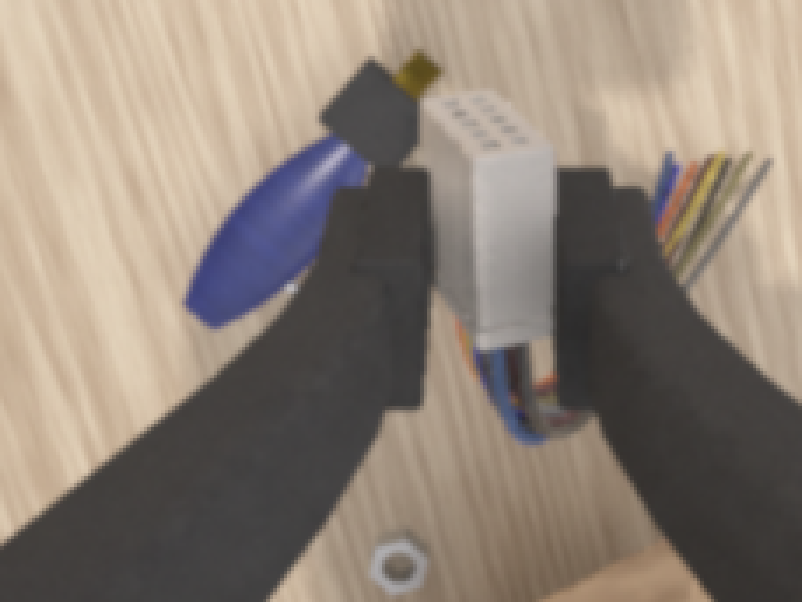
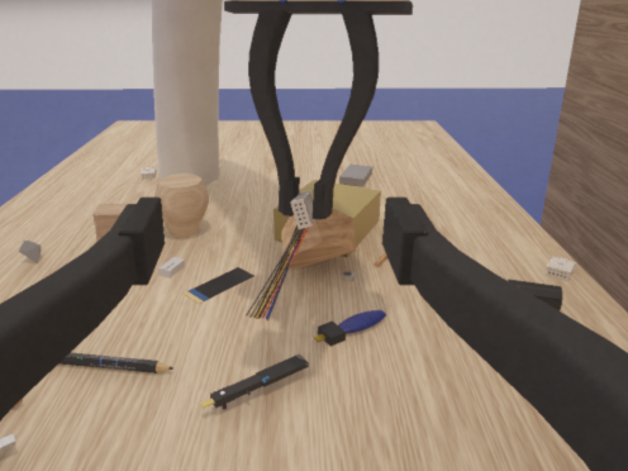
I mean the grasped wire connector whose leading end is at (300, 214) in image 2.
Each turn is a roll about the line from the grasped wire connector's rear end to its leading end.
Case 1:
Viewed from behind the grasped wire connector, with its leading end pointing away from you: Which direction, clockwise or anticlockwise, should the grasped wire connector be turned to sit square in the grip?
anticlockwise
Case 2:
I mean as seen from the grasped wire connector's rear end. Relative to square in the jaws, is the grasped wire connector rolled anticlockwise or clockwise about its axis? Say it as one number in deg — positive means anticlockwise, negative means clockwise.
-20
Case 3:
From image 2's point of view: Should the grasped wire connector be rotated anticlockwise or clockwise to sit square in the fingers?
clockwise
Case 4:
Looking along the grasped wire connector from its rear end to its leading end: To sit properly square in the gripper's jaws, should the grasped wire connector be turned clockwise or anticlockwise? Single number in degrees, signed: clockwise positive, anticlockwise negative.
-20
